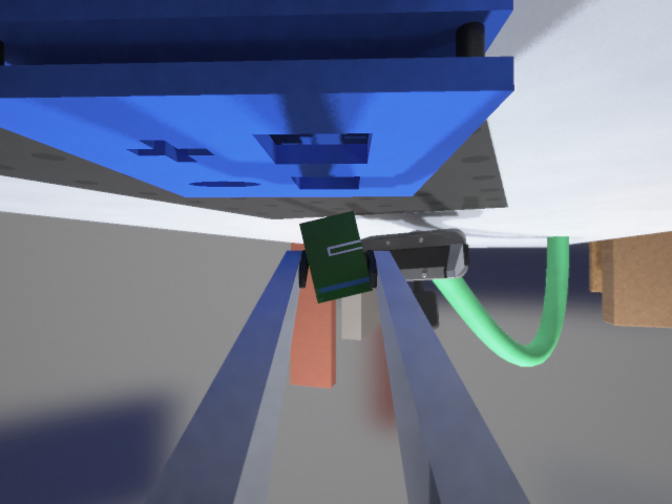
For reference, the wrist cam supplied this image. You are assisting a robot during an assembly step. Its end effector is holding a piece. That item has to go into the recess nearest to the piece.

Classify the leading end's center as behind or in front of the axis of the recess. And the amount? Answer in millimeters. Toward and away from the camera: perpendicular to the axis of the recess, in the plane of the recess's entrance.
in front, 1.0 mm

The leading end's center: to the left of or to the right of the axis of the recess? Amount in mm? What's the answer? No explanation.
left, 0.1 mm

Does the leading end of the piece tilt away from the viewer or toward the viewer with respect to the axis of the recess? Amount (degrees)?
away, 1 deg
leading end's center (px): [327, 220]
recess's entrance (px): [327, 183]
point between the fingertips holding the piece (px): [337, 257]
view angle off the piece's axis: 83 deg
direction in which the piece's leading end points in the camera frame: [-0.23, -0.97, 0.03]
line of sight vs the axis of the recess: 79 deg
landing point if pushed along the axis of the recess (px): [327, 183]
